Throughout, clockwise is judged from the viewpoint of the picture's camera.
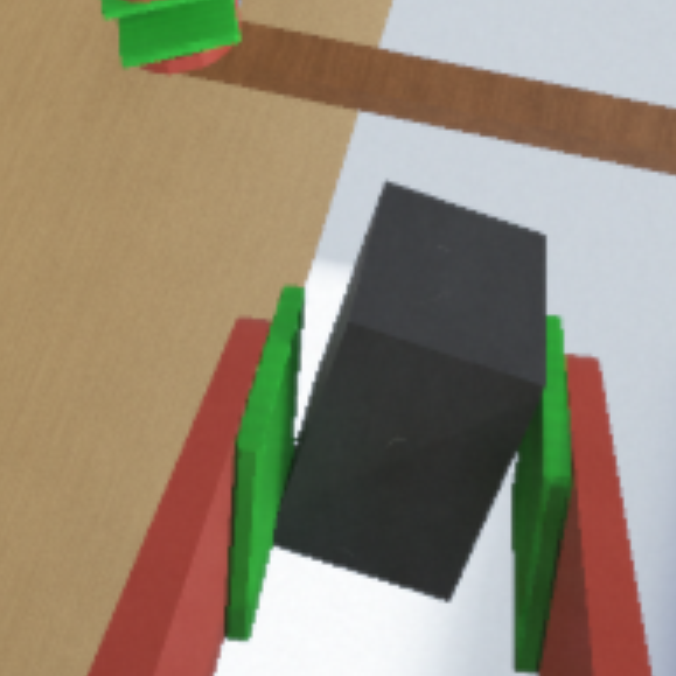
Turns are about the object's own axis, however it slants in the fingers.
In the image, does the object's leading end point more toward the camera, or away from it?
Away
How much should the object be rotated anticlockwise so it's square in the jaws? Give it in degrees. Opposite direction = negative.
12.8
